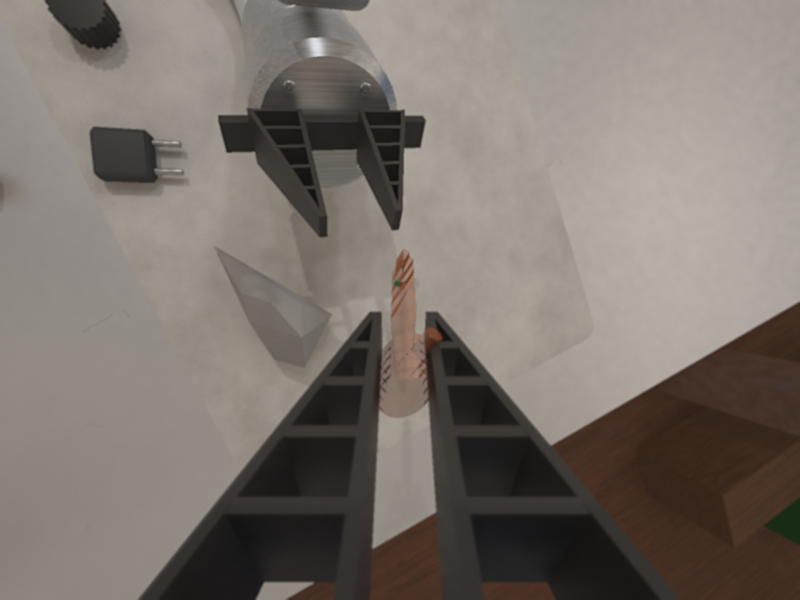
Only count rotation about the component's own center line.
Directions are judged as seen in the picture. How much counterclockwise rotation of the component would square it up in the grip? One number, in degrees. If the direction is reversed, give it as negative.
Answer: 30
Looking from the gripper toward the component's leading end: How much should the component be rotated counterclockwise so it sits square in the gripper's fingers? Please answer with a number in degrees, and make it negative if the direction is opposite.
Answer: 30
